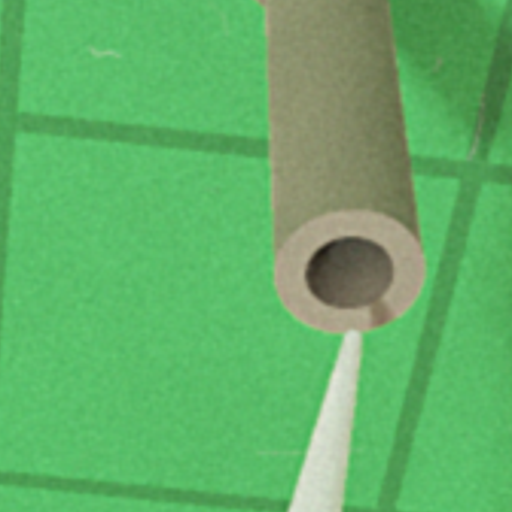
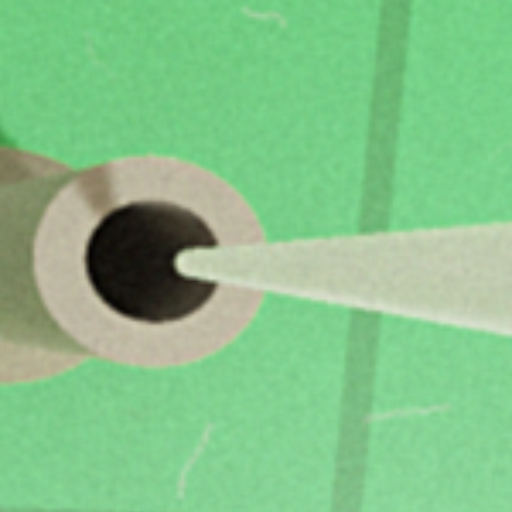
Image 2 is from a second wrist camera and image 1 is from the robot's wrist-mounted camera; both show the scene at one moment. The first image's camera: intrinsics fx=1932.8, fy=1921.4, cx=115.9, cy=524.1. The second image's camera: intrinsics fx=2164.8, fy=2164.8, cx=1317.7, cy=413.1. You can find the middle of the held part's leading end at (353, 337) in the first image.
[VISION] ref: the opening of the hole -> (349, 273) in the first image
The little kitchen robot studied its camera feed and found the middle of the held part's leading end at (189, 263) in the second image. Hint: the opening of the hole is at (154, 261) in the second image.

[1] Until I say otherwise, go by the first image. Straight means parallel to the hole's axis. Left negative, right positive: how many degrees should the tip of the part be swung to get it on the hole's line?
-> -10°
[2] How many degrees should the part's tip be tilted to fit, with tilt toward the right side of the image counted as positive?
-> -10°
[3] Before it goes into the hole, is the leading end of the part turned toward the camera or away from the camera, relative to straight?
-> away
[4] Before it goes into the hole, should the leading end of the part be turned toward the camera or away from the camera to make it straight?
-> toward
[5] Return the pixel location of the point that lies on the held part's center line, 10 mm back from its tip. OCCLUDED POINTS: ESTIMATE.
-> (336, 415)
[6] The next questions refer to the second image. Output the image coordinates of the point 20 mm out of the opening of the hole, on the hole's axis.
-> (233, 259)
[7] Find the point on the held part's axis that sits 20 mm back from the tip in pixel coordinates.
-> (357, 271)
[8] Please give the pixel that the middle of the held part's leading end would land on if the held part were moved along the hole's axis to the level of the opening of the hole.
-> (157, 263)
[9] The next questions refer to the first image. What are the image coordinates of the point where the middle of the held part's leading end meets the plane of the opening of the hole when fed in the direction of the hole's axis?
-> (348, 272)
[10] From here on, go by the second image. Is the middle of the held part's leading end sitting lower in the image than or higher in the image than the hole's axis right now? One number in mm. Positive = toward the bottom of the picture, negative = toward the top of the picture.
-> 0.1
